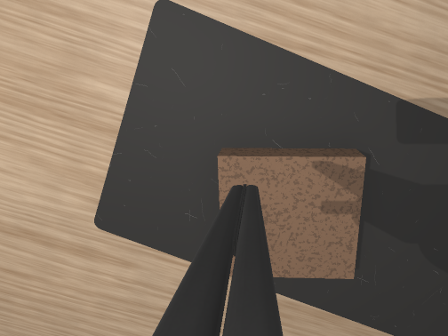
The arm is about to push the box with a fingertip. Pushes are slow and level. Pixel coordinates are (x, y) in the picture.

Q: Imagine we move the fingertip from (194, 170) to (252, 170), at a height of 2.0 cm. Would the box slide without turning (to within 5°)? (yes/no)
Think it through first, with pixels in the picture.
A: In the picture, it goes mostly right.
The center of mass is at (287, 213).
The push's line passes above the center of mass.
Pushing right, above the center of mass, turns it clockwise.
Answer: no
